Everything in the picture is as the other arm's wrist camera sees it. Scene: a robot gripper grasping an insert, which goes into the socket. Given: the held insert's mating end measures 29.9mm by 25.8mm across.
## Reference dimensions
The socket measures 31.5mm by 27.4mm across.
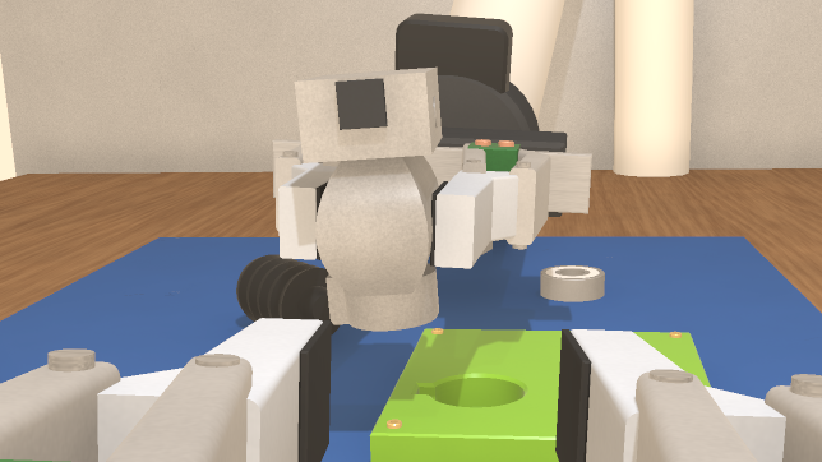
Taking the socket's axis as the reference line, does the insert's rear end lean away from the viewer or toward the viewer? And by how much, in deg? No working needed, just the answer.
away, 0.3 degrees

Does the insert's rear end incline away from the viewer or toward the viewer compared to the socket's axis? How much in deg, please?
away, 0.3 degrees

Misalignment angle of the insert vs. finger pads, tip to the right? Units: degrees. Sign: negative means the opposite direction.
5.9

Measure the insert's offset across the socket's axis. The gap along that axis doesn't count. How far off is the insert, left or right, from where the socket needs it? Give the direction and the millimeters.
23.4 mm left

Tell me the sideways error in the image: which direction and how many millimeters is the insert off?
Left, 23.4 mm

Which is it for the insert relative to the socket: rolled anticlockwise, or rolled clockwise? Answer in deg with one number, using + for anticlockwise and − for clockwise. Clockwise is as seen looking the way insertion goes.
4.1

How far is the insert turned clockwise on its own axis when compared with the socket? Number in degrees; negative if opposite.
-4.1

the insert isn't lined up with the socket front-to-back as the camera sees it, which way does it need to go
back, away from the camera

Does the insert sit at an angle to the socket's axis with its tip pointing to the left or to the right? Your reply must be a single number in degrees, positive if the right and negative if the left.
3.1

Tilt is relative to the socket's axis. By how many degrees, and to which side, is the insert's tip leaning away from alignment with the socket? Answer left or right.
3.1 degrees, right
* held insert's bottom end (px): [393, 318]
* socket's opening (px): [477, 389]
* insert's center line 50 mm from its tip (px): [377, 137]
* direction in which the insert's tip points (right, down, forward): [0.07, 0.97, 0.25]
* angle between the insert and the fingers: 90.3 degrees
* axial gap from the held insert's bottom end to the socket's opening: 23.6 mm
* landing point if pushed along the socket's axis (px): [396, 398]
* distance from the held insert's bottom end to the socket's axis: 24.0 mm
